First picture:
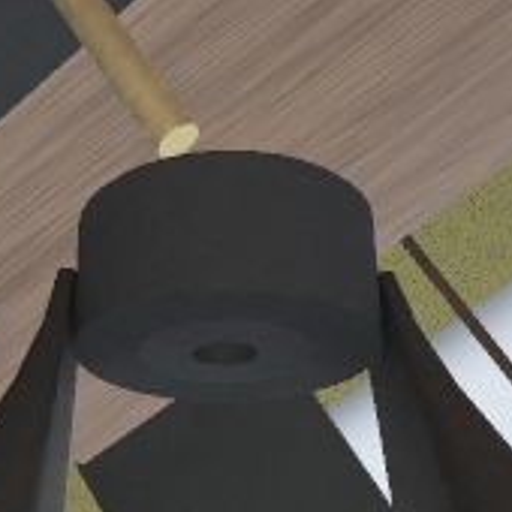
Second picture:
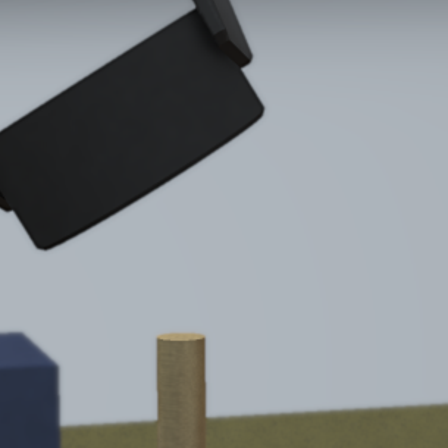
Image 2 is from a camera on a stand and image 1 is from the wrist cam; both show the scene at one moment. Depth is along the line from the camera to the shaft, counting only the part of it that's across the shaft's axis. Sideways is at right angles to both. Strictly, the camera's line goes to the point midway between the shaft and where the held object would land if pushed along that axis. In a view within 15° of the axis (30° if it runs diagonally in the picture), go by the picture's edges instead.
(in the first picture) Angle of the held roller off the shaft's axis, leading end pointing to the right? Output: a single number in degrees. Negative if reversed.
30

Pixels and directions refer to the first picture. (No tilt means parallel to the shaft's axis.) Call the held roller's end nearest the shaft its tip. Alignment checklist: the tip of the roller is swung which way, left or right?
right

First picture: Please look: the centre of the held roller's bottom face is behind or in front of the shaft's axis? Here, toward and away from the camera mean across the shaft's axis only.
in front

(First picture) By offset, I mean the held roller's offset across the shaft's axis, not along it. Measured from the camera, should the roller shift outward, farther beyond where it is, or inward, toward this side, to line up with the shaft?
Outward

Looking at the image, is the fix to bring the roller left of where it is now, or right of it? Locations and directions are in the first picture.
The fix is to bring it right.

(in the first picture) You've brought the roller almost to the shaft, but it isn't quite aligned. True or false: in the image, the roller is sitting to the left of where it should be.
True

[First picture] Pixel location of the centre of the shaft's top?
(178, 141)

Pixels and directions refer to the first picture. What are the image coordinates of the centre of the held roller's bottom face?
(224, 226)

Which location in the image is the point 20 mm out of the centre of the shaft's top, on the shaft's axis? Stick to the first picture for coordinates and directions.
(251, 243)

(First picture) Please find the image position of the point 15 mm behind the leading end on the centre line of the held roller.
(225, 334)

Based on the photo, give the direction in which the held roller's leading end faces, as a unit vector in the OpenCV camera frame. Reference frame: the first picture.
[0.02, -0.92, 0.38]

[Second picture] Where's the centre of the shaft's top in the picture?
(180, 336)

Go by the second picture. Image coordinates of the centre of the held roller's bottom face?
(152, 183)

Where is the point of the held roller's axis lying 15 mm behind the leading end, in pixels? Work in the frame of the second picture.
(96, 92)

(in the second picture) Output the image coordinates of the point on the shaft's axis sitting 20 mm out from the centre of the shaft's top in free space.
(179, 190)

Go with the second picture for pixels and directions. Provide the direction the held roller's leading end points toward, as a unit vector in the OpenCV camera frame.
[0.53, 0.84, 0.07]

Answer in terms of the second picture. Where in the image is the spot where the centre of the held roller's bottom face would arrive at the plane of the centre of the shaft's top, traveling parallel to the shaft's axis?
(154, 325)

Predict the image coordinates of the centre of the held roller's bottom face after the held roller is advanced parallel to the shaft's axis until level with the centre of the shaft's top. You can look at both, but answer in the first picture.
(147, 116)

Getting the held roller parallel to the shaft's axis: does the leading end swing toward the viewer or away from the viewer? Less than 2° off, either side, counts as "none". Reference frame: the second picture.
none
